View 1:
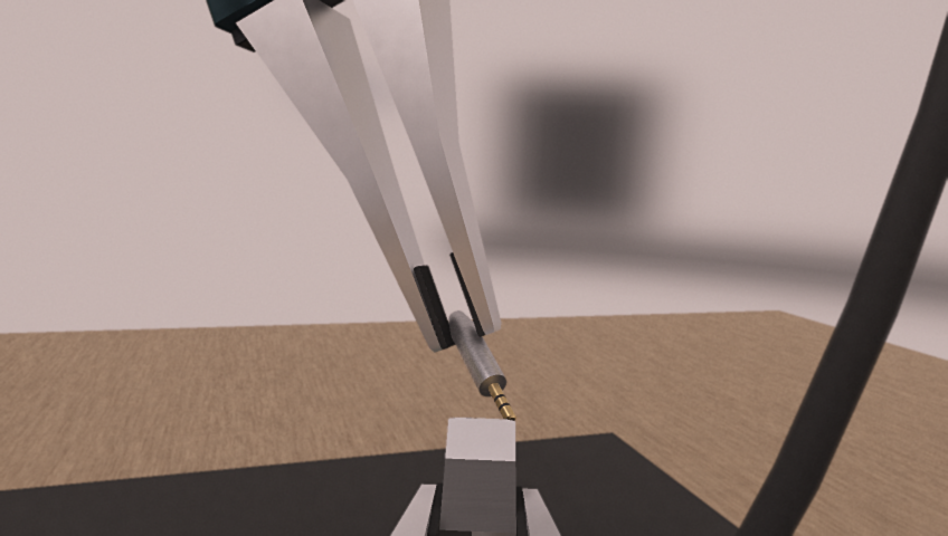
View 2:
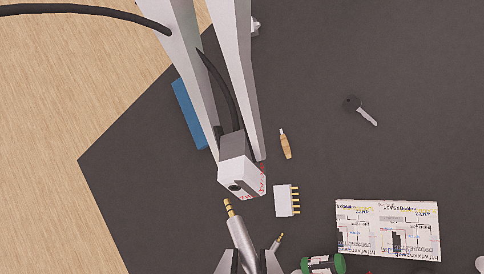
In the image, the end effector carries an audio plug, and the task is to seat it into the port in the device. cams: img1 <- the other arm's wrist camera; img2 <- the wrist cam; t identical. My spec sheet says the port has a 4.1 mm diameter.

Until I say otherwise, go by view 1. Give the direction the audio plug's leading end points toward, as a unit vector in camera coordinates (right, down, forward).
[0.34, 0.56, -0.76]
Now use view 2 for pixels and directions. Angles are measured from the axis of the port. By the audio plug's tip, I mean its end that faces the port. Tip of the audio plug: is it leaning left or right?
Left.
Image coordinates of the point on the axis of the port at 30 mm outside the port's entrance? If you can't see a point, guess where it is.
(232, 240)
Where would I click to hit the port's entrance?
(234, 188)
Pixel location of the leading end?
(226, 199)
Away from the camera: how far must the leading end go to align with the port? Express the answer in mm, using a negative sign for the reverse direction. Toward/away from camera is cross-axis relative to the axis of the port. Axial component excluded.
-4
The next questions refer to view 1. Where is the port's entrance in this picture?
(489, 432)
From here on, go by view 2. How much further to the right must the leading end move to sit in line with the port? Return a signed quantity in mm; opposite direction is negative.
5
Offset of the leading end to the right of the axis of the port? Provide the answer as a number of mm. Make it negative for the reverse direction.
-5
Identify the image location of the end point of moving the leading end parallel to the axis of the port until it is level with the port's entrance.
(226, 191)
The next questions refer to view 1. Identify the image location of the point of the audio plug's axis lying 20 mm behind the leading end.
(485, 372)
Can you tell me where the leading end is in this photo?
(511, 420)
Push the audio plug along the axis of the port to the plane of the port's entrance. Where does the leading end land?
(511, 436)
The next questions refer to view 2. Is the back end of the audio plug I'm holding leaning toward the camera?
Yes.
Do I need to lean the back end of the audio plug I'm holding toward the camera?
No.
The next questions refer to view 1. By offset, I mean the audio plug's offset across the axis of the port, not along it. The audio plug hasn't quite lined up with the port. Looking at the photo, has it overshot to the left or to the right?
It has overshot to the right.
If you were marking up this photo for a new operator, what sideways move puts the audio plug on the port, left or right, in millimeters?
Left, 6 mm
